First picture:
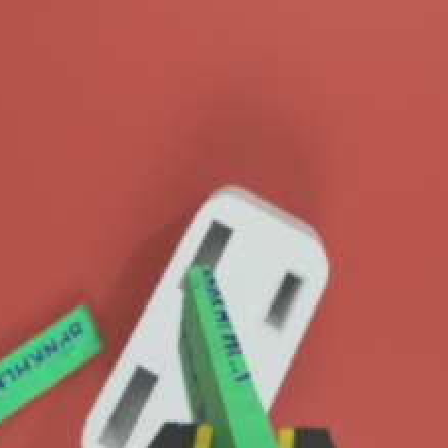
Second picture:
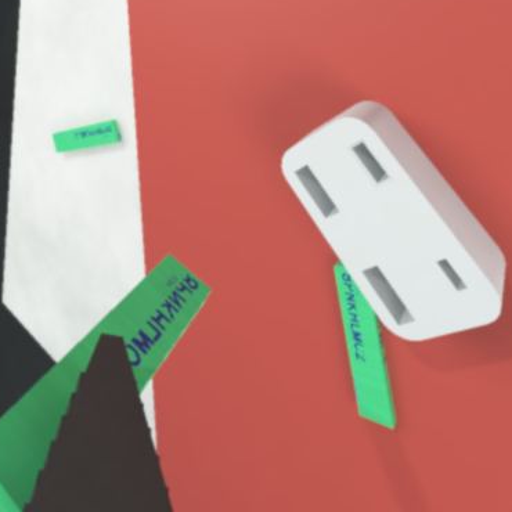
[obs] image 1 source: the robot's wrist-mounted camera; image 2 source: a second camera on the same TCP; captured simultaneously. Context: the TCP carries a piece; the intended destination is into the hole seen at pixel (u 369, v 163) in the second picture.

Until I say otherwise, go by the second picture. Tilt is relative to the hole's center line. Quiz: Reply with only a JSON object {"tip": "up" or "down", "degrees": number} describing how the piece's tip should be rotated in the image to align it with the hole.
{"tip": "up", "degrees": 10}
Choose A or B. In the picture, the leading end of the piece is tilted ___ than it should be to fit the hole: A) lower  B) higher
A
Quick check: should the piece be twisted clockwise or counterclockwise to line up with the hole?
clockwise
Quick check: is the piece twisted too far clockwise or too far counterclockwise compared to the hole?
counterclockwise
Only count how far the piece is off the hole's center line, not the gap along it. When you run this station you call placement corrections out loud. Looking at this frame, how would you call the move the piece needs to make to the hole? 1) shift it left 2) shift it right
2
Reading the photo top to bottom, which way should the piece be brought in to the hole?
Toward the top
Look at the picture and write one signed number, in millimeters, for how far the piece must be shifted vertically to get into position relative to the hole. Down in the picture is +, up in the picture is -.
-10 mm
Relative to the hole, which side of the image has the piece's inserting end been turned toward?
Left
